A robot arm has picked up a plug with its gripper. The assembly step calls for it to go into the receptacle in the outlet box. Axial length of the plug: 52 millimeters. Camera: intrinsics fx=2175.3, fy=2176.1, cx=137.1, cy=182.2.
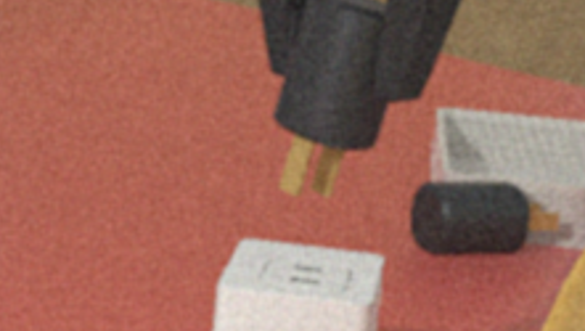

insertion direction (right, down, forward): [-0.08, 0.97, 0.22]
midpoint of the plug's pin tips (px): (304, 192)
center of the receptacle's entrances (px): (306, 274)
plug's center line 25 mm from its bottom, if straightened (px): (314, 98)
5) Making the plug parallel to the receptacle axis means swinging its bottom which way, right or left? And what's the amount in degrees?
11° right
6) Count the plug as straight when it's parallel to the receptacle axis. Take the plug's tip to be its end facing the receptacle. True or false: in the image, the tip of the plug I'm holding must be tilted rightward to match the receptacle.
True
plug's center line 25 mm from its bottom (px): (333, 101)
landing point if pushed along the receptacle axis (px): (296, 277)
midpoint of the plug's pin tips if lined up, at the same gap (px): (315, 190)
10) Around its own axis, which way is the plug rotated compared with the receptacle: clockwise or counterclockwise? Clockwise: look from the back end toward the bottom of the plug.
clockwise
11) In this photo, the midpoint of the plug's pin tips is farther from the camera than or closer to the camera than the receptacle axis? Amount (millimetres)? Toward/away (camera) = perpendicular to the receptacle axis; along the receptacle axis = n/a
Hard to tell from this view: somewhere between 10 mm closer and 2 mm farther. A closer look or another angle would help.
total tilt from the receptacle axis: 11°
